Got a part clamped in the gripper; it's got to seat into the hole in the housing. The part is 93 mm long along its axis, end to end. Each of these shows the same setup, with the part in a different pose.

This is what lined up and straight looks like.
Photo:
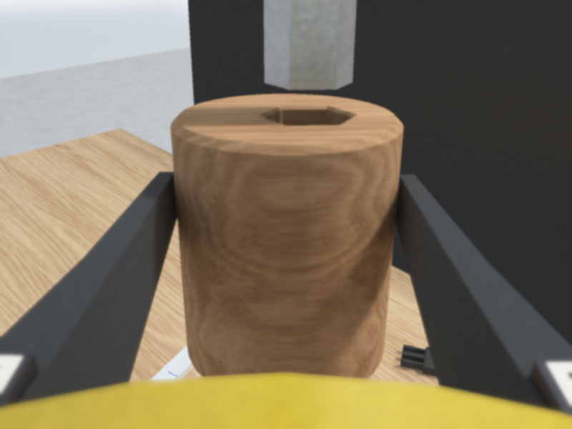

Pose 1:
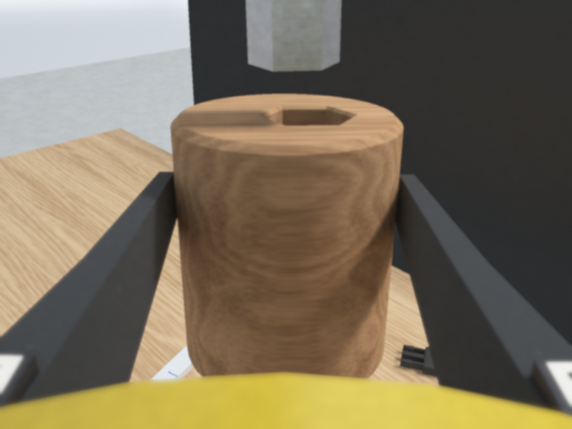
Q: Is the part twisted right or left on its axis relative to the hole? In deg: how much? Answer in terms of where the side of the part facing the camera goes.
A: 0°
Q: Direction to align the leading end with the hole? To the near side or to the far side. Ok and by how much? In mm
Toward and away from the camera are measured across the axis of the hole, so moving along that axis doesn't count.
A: far side, 2.9 mm
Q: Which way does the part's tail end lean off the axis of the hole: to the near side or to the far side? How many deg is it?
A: near side, 3°
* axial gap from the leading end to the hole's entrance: 11.7 mm

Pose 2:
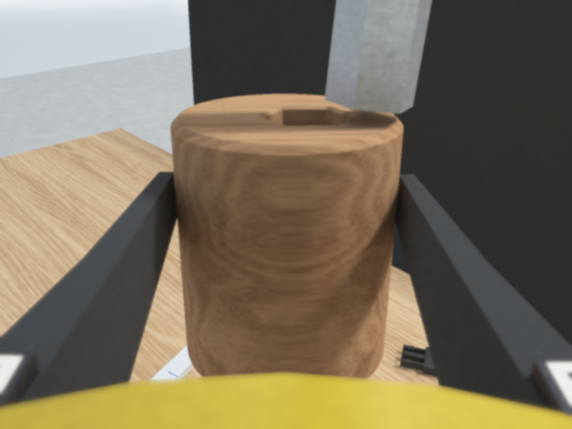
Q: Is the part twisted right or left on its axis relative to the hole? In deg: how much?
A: left, 1°
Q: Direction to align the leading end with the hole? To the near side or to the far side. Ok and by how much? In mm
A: far side, 2.4 mm
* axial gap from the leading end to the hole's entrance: 3.5 mm

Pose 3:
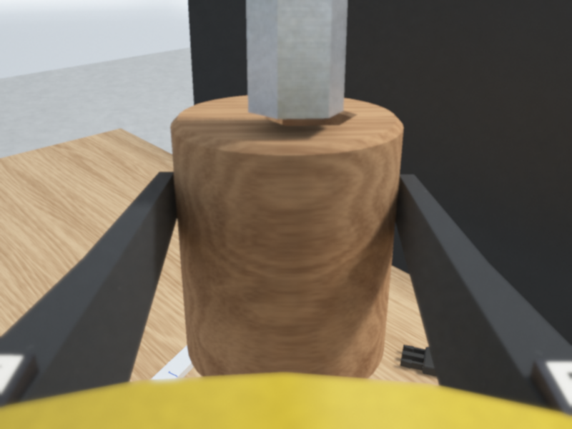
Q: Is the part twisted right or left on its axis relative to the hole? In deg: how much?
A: right, 4°
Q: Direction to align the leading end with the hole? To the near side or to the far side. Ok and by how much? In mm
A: far side, 12.7 mm
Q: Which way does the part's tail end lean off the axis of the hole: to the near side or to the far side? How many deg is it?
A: far side, 4°
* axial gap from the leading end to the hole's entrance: 3.6 mm
